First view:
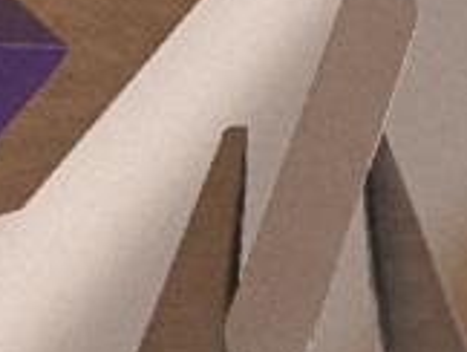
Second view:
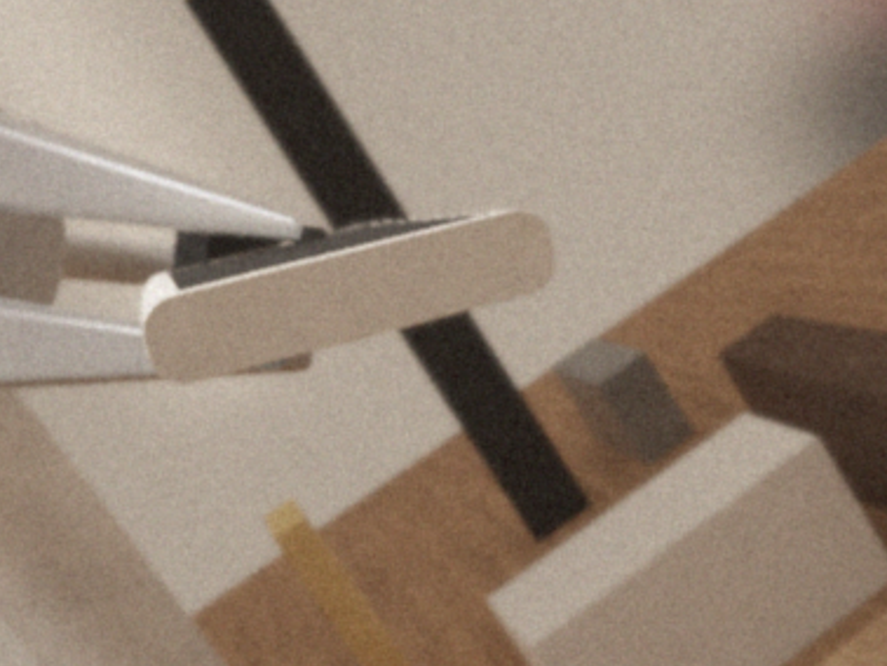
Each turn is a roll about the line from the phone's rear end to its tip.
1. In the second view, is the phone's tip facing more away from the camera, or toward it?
Toward

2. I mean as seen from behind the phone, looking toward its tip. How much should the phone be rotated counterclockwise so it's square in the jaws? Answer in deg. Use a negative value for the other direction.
21

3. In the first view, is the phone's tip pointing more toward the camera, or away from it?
Away
